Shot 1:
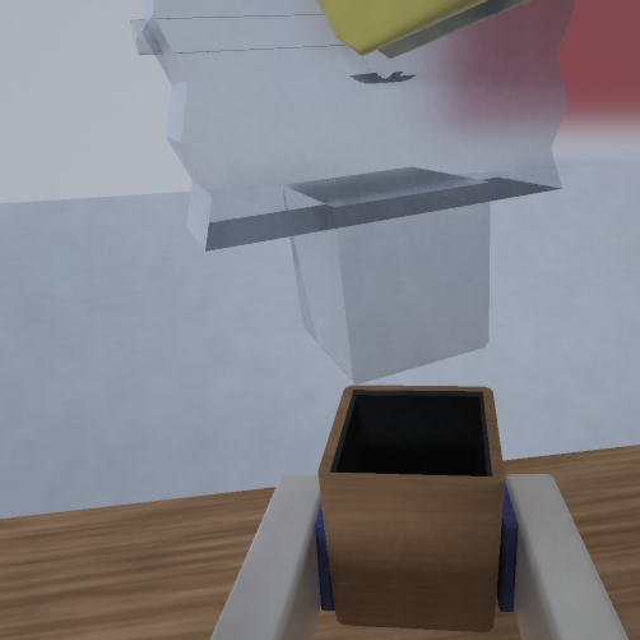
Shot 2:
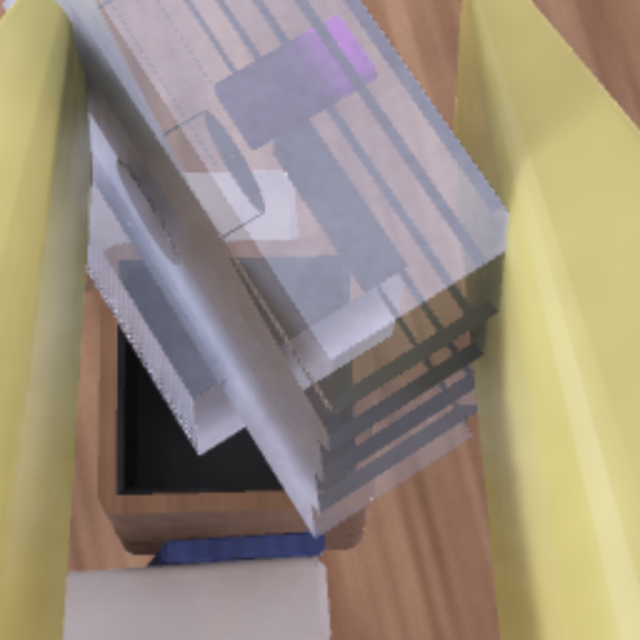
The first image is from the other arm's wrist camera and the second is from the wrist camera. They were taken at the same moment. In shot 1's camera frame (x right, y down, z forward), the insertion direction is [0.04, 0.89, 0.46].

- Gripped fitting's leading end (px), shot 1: [391, 340]
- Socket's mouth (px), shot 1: [414, 427]
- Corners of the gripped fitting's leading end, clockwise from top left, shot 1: [308, 333], [418, 306], [483, 347], [356, 384]
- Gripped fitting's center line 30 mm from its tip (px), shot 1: [375, 122]
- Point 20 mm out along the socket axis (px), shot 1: [411, 312]
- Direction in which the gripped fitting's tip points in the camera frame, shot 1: [0.07, 0.89, 0.44]
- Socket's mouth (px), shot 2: [235, 372]
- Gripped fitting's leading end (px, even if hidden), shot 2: [237, 303]
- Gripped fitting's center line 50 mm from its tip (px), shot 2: [233, 108]
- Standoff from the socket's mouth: 15 mm
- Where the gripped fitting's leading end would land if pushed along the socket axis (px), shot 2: [240, 340]
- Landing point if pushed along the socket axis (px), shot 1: [395, 425]
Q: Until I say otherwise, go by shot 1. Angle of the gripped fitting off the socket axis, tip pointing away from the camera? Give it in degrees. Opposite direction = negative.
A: -1.1
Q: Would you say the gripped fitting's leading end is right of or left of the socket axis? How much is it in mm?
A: Left, 3 mm
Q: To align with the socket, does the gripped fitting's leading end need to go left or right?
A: Right
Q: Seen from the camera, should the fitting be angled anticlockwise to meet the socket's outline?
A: No
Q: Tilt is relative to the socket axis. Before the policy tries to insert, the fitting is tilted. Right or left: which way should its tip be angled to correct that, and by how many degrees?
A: Left, 1.8 degrees
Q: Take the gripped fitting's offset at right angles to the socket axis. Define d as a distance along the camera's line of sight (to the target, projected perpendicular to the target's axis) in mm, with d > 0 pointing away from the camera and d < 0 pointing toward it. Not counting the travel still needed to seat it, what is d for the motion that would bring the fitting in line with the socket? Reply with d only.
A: -1
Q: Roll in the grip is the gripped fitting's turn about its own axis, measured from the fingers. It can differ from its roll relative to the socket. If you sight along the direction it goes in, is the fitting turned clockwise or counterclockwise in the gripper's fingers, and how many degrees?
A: Counterclockwise, 31.0 degrees
